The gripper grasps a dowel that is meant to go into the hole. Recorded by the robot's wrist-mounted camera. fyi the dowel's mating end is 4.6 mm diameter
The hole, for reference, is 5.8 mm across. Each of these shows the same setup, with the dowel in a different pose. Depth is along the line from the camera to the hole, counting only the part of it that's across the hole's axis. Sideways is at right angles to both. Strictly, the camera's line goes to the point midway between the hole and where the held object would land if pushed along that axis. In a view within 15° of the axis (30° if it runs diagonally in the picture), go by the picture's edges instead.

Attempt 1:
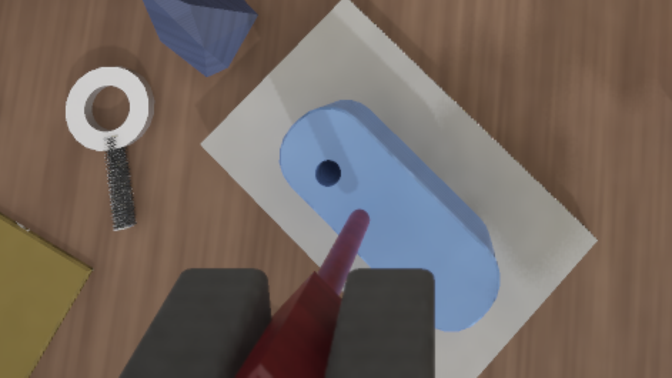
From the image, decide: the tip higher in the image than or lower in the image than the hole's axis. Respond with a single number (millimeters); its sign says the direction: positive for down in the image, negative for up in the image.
8.7

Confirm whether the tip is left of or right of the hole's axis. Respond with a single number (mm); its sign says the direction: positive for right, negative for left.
7.9

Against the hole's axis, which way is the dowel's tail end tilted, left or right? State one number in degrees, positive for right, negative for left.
1
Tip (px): (359, 220)

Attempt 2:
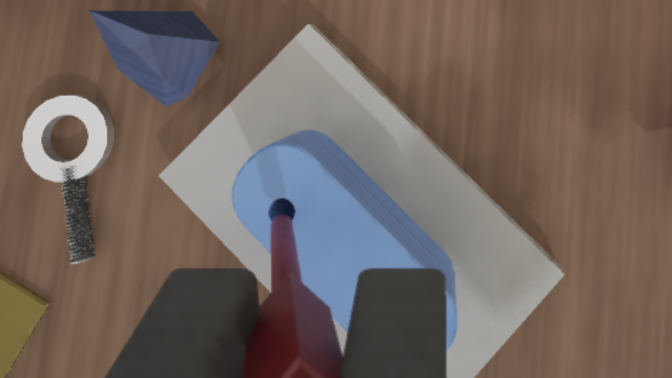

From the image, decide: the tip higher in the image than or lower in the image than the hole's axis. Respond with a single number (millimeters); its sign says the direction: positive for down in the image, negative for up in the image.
1.6

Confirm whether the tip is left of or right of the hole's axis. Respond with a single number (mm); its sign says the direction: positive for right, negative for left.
1.4

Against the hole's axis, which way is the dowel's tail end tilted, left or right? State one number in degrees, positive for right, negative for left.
17
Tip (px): (281, 226)

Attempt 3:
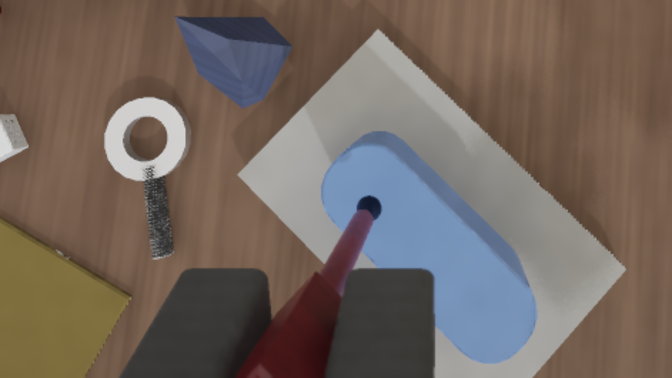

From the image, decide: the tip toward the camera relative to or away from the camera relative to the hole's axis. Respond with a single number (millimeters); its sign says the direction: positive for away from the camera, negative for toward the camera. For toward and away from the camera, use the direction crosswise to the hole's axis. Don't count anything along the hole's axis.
0.0

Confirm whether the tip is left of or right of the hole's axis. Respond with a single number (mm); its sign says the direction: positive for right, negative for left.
-0.1

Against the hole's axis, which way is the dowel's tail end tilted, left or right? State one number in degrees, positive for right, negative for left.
0
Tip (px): (362, 220)
